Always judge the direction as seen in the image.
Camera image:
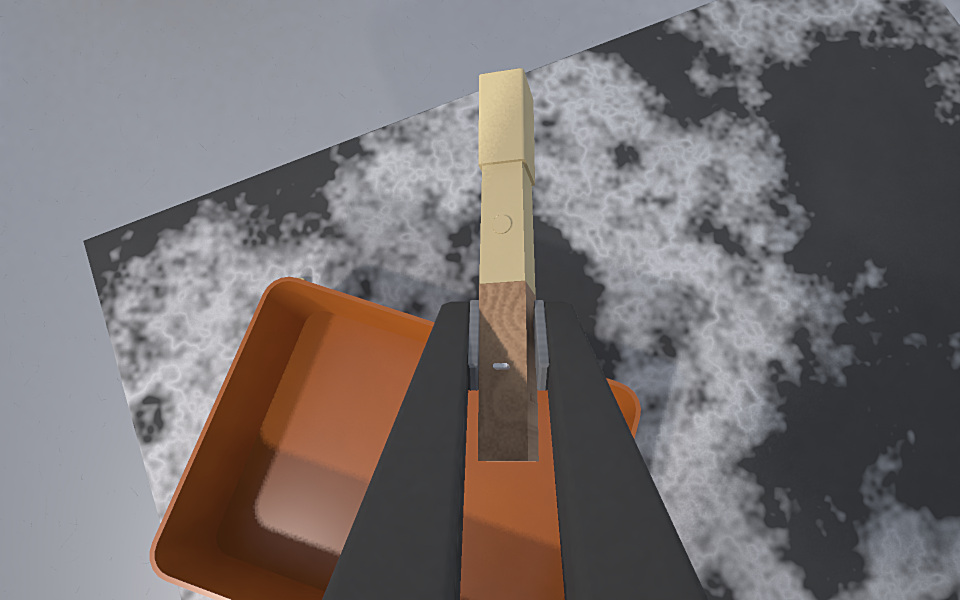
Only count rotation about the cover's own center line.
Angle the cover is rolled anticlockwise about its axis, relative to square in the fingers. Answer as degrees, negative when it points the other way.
14
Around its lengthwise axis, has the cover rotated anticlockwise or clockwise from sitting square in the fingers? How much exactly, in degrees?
anticlockwise, 14°
